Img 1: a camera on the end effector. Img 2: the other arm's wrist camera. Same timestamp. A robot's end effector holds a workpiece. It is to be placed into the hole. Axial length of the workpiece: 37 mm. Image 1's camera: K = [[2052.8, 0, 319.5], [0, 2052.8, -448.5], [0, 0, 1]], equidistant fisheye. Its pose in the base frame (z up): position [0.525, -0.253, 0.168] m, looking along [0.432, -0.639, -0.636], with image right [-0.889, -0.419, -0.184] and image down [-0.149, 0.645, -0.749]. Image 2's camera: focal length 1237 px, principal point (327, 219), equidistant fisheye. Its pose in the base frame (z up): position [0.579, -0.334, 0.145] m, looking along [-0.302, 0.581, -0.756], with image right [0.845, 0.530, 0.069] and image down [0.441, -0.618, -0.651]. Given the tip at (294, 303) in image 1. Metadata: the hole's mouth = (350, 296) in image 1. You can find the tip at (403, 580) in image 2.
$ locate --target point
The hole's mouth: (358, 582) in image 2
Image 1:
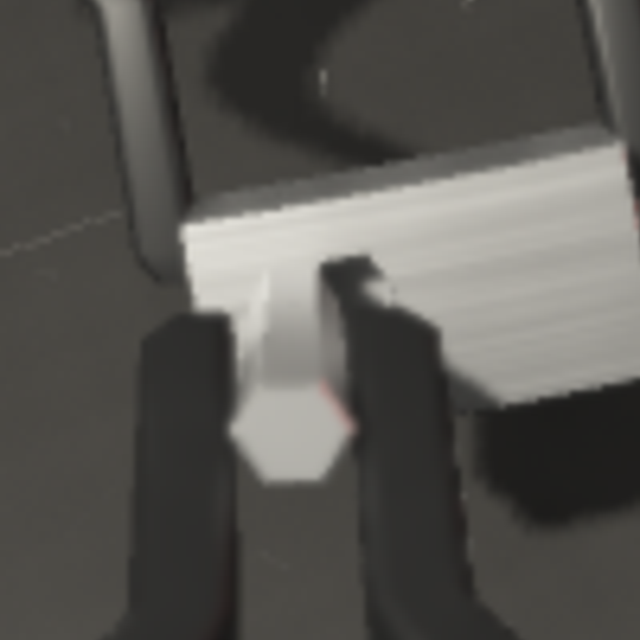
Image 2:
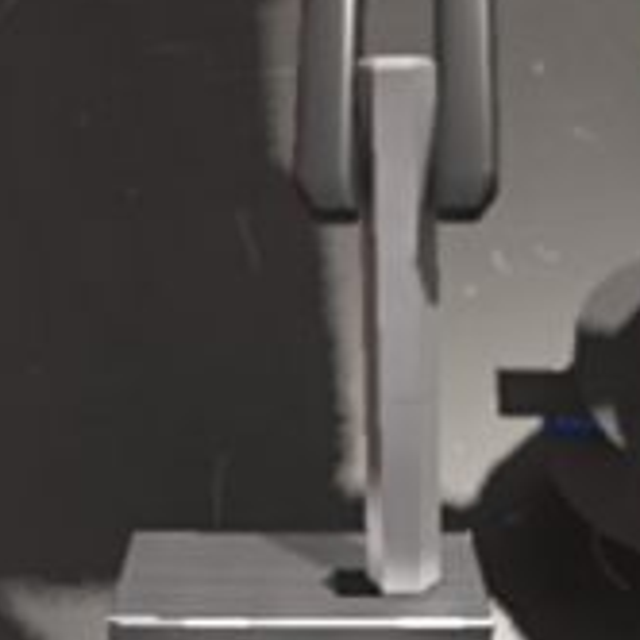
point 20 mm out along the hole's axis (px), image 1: (345, 357)
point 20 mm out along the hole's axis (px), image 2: (363, 316)
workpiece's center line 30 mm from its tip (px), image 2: (397, 166)
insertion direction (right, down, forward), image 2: [-0.01, 0.98, 0.19]
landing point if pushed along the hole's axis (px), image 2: (403, 583)
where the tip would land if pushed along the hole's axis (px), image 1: (294, 302)
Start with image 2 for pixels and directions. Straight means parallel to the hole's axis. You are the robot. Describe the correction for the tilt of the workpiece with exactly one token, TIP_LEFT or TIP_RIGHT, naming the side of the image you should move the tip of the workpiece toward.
TIP_LEFT
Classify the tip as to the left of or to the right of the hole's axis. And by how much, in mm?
right, 3 mm
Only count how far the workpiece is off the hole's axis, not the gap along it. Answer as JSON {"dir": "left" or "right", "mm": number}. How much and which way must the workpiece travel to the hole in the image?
{"dir": "left", "mm": 3}
